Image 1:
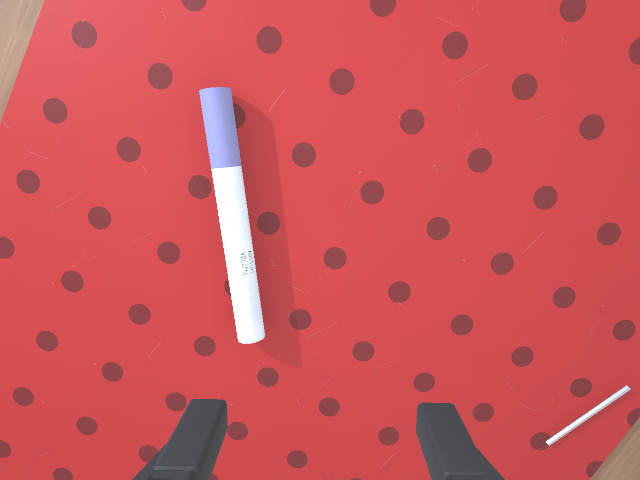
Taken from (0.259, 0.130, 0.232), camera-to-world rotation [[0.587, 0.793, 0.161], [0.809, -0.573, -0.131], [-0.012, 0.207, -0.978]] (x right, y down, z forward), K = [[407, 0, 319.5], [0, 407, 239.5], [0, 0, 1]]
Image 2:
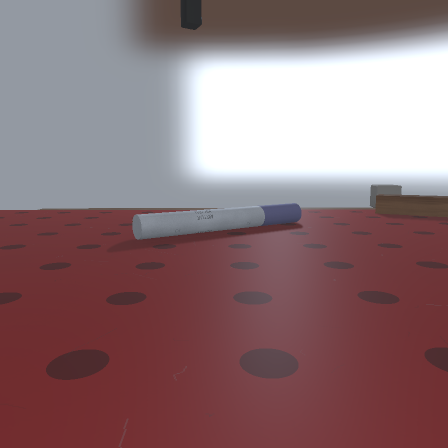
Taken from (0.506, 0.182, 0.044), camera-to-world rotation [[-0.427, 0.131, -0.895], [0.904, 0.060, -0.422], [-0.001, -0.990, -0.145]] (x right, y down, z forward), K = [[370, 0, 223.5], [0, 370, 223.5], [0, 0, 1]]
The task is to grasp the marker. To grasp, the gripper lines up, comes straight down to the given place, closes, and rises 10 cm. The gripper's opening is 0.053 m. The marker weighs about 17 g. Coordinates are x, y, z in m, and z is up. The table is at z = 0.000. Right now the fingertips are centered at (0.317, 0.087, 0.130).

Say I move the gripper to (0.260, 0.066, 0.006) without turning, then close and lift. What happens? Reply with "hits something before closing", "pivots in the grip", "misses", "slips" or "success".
success
